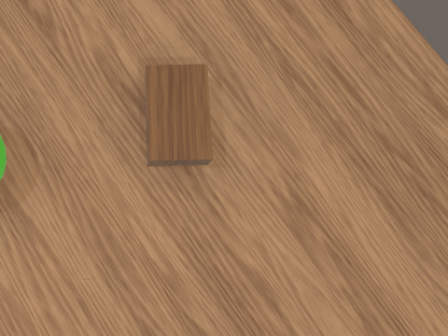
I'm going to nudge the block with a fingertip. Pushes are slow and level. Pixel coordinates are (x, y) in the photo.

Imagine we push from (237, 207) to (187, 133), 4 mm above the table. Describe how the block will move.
It slides along with almost no turn.

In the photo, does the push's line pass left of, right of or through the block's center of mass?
Through it

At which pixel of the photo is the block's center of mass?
(176, 116)

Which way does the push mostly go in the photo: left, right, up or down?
up
